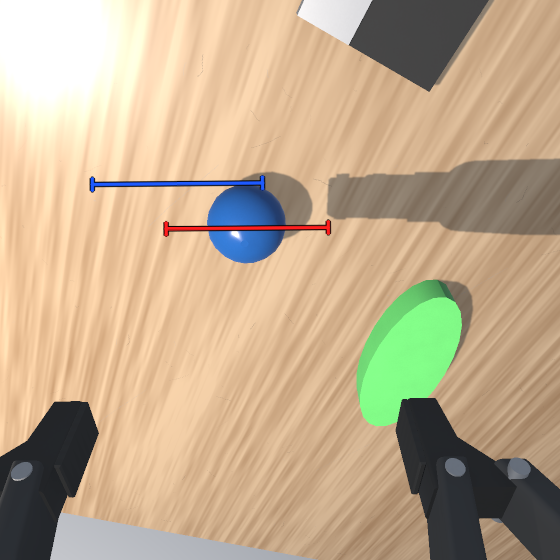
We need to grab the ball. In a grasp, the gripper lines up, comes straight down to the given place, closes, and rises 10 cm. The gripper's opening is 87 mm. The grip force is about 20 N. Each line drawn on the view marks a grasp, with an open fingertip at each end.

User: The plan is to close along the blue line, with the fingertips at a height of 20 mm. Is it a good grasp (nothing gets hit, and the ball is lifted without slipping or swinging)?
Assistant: No
